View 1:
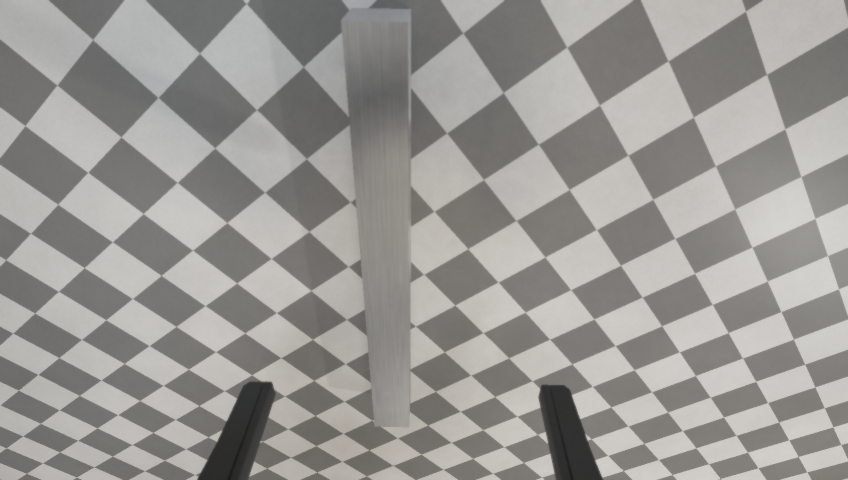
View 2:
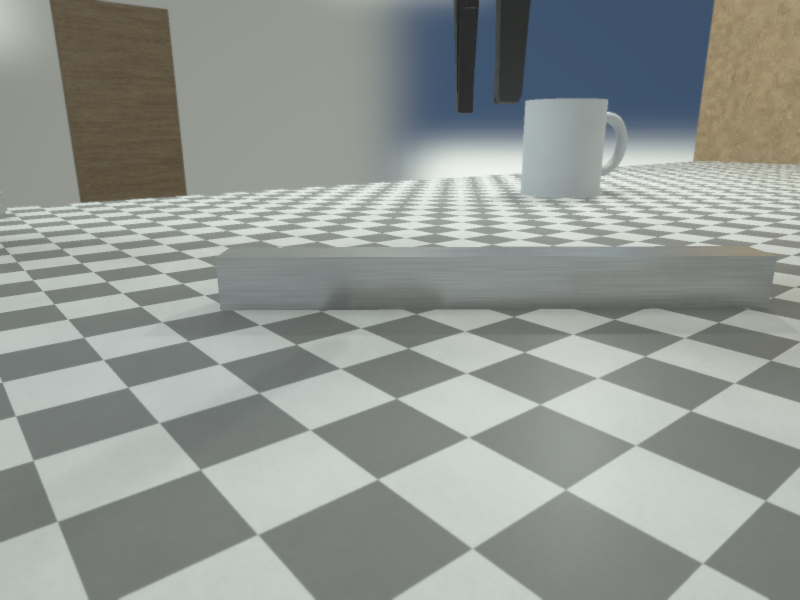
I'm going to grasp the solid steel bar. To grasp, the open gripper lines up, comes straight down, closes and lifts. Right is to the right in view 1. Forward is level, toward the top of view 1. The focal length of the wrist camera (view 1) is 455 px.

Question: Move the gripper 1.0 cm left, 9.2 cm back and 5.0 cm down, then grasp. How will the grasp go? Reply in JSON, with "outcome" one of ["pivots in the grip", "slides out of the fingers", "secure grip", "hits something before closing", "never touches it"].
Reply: {"outcome": "pivots in the grip"}
